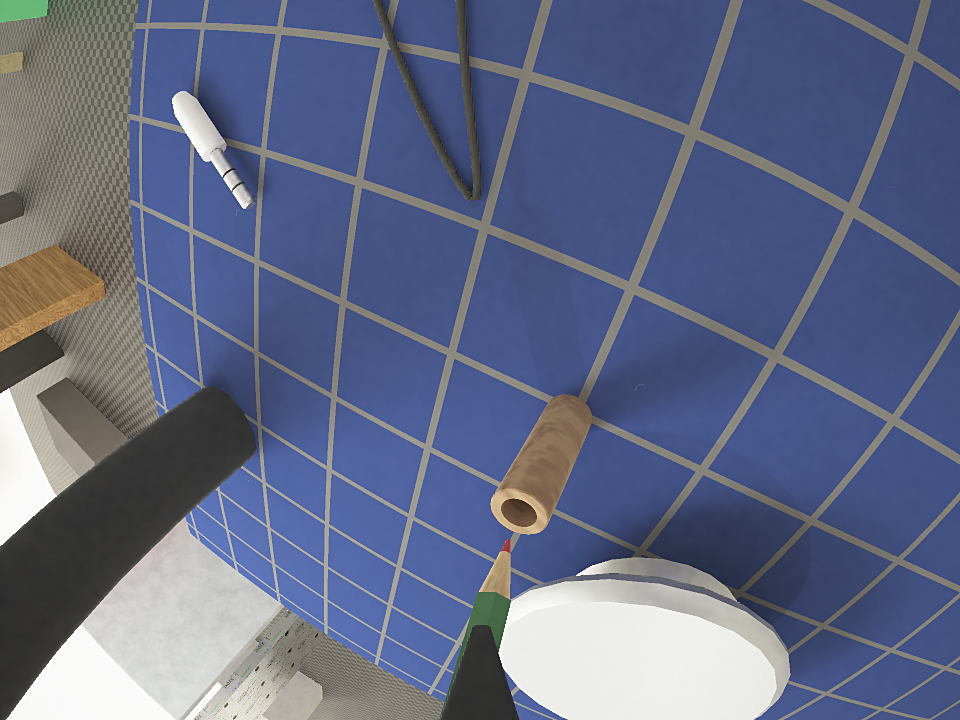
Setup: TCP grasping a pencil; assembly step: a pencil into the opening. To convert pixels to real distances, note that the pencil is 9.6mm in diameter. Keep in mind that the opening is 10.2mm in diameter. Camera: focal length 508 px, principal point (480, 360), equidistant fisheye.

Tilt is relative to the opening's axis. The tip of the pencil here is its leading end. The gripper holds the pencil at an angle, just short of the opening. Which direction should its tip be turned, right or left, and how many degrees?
Right, 11.3 degrees

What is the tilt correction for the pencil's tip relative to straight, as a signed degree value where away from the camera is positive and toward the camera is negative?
+3.6°

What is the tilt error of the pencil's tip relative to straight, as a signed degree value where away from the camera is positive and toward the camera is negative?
-3.6°

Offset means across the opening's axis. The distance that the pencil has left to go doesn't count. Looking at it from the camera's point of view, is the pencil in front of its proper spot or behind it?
behind
